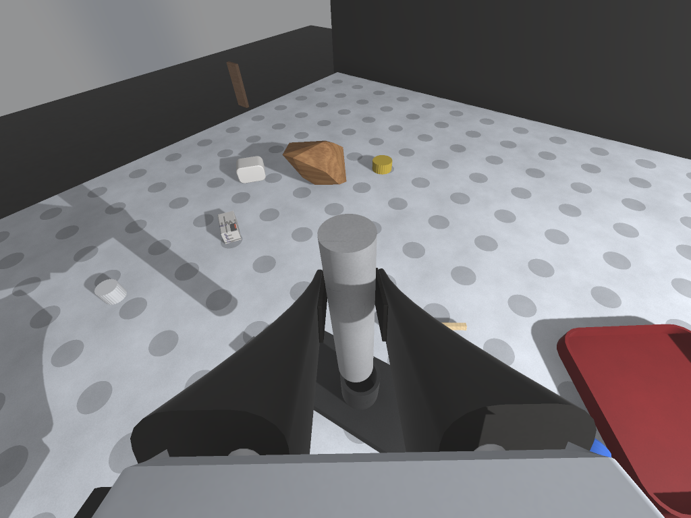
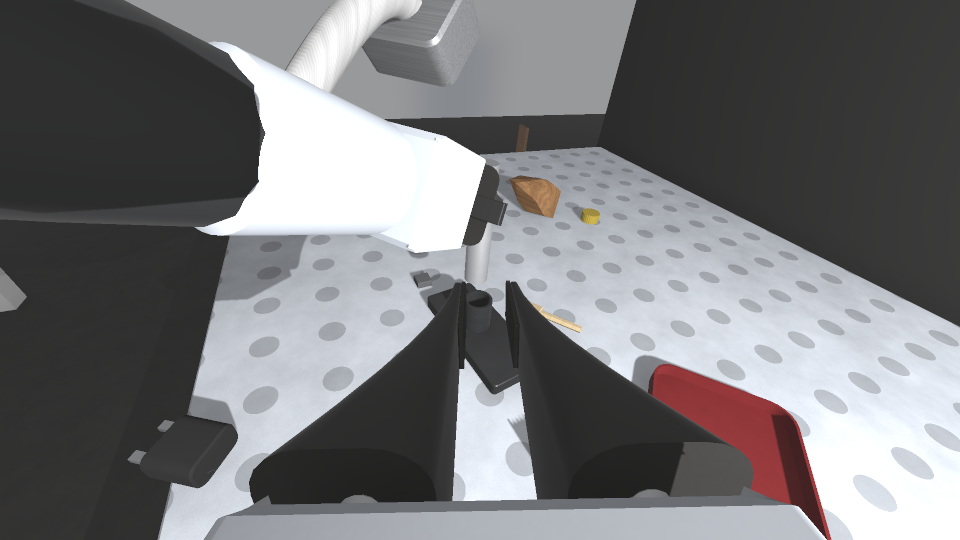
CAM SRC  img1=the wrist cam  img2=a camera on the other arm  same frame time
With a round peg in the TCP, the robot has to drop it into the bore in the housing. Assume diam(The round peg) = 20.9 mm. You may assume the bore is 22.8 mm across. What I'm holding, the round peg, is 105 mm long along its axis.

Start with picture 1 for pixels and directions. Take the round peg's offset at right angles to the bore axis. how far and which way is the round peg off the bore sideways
2.9 mm left

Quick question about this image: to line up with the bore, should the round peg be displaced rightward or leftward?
It should be displaced rightward.

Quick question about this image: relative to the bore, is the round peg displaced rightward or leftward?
It's displaced leftward.

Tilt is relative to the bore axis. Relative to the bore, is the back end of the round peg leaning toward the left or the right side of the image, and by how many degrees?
Toward the left side, 1.6 degrees

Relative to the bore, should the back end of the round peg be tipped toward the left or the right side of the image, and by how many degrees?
Toward the right side, 1.6 degrees

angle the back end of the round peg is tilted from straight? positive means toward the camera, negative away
-3.0°

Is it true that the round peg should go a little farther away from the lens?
Yes

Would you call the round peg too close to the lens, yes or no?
Yes
